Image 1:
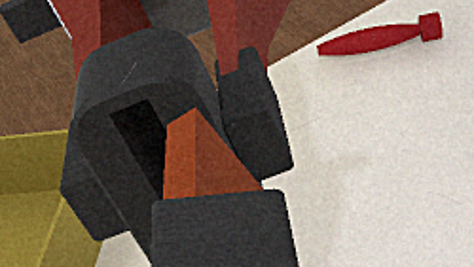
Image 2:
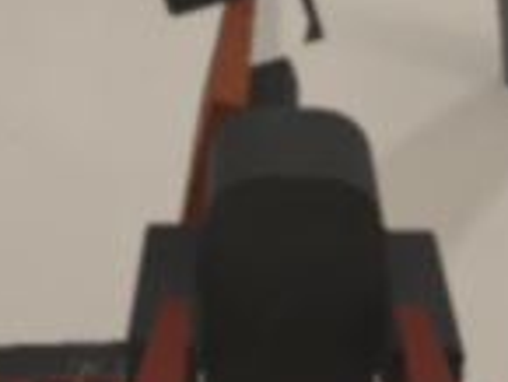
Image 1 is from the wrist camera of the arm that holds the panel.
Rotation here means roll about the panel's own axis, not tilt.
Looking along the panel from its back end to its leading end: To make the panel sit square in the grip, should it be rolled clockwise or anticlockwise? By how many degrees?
clockwise, 30.7°
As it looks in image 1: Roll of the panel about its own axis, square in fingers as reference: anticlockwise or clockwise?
anticlockwise
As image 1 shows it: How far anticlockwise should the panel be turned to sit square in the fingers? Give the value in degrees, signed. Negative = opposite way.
-30.7
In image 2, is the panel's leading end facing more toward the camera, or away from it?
toward
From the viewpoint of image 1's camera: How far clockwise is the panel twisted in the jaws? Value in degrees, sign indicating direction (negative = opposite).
-30.7
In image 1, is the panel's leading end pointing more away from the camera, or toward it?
away
